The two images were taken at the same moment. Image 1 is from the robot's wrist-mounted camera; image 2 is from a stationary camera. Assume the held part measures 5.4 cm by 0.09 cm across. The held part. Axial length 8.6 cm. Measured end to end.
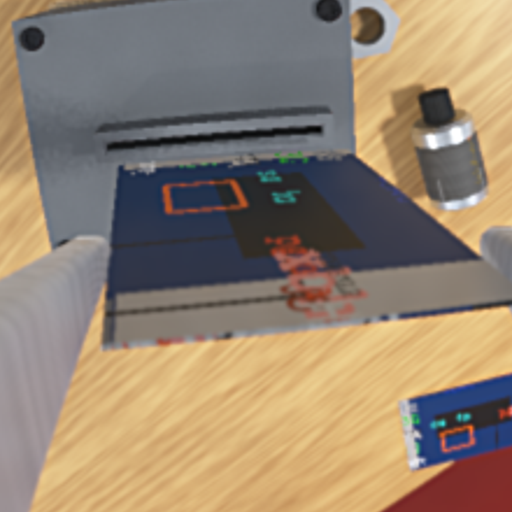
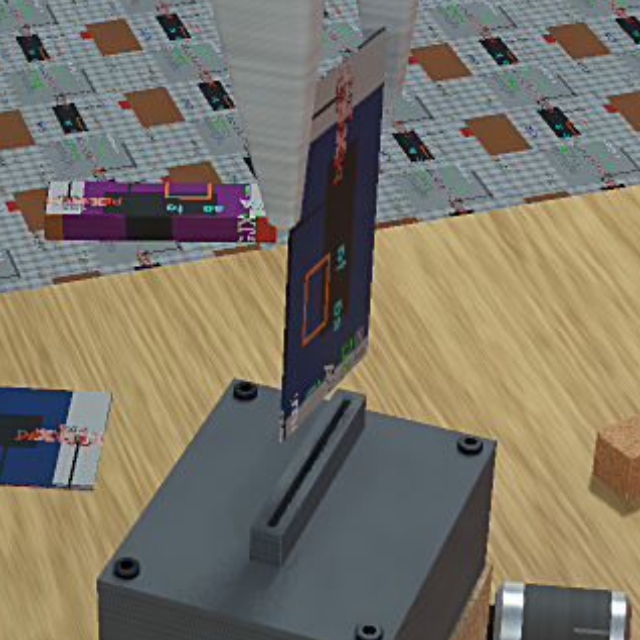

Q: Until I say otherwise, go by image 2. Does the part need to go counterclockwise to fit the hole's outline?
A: Yes
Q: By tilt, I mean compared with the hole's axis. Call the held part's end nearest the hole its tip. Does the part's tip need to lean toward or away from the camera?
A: It needs to lean away from the camera.
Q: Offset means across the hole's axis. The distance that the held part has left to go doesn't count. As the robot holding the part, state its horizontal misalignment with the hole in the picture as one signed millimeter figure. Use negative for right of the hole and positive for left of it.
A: -3.0 mm
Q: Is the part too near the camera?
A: No
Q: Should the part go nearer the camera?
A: Yes
